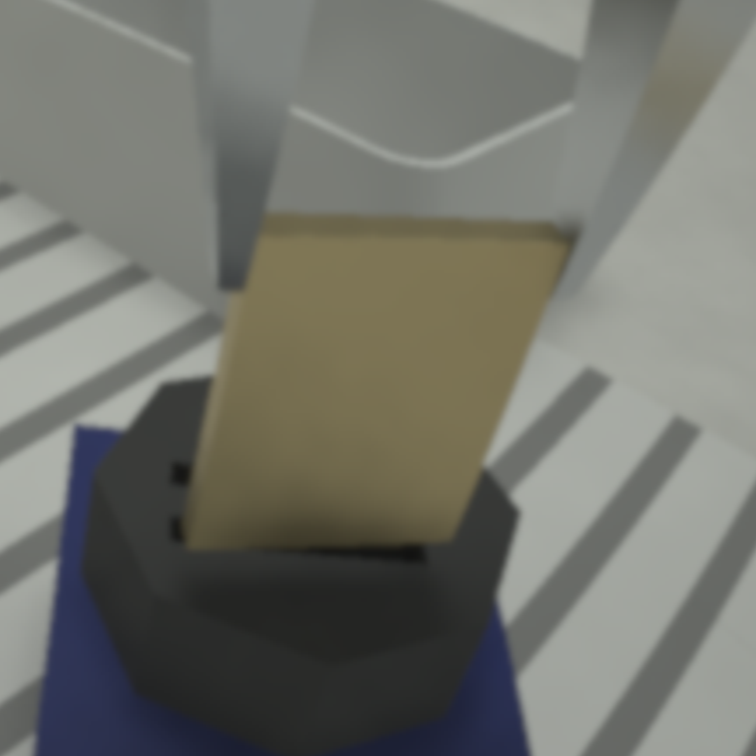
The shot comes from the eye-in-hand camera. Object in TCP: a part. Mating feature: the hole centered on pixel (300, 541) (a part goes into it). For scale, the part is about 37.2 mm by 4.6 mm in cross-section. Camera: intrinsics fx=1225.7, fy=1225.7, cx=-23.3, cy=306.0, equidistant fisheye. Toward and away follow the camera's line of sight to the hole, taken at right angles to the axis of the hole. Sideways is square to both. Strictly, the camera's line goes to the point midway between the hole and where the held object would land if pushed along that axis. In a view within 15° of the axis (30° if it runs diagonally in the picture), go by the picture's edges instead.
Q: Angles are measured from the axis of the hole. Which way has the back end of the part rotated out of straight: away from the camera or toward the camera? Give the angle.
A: Toward the camera, 4°
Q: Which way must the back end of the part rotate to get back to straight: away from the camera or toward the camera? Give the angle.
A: Away from the camera, 4°
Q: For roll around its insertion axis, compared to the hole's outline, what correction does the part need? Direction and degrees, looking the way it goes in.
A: Clockwise 9°
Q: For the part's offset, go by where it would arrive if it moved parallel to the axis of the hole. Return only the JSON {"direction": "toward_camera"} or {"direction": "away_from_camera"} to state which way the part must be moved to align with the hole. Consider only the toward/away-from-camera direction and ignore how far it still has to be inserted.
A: {"direction": "away_from_camera"}
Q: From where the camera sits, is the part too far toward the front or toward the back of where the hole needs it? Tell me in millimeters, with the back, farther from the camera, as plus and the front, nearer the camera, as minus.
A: -6.3 mm
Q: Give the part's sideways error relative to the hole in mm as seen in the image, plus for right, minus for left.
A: +2.3 mm
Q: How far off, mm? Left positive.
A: -2.3 mm
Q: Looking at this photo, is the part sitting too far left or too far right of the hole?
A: It's sitting too far right.
